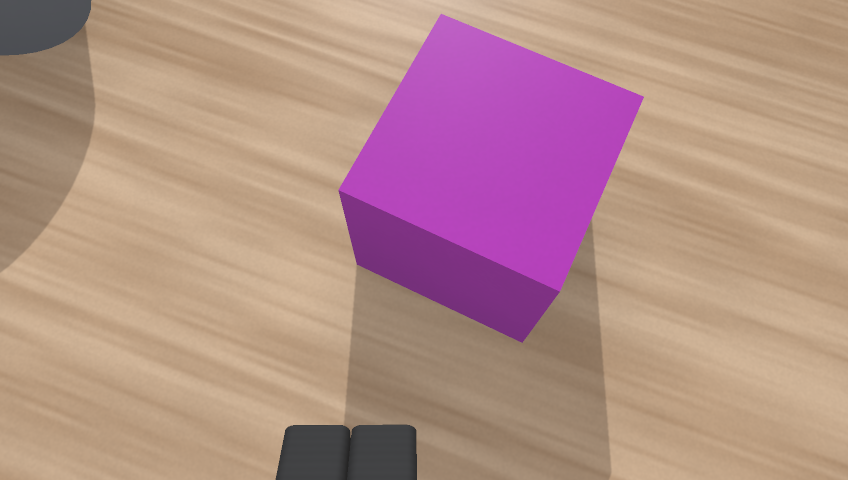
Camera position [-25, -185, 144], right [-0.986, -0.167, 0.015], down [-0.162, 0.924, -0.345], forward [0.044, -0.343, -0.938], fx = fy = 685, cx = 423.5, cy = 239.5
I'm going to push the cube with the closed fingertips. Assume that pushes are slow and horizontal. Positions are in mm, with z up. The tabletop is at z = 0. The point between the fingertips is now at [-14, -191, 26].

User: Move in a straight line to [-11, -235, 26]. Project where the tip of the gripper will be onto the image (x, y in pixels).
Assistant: [387, 201]

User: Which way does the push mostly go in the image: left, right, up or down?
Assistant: up

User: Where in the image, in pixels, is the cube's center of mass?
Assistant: [484, 189]

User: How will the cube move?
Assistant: It slides, and turns clockwise by about 15° (seen from above).
